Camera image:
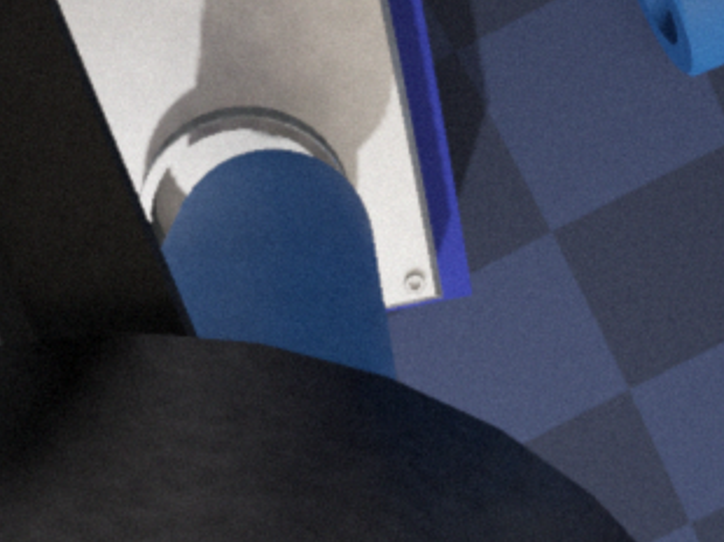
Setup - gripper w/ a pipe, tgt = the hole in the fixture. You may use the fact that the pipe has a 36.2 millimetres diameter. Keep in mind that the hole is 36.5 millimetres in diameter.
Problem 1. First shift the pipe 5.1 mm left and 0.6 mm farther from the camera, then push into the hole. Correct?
Not yet. Tilt the pipe's rear end 3 degrees right and 6 degrees farther from the camera, pivoting on its tip. Then make that move, and push it straight in.
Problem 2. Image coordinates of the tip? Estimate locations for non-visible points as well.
(273, 246)
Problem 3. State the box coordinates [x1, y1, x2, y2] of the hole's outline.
[150, 130, 340, 305]
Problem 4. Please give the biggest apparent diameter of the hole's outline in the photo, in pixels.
190 px
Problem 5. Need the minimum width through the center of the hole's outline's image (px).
175 px
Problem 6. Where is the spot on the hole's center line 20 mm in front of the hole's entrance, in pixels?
(244, 260)
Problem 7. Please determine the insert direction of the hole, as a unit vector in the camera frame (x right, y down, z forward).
[-0.05, -0.59, 0.80]
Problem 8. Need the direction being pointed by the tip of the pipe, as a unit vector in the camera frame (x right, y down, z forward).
[0.00, -0.51, 0.86]
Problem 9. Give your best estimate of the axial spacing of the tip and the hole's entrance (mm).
15.3 mm
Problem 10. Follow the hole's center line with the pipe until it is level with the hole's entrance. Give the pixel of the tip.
(272, 217)
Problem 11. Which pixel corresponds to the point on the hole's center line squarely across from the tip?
(244, 250)
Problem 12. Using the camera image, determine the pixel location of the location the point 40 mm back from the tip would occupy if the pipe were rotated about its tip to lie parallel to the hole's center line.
(278, 345)
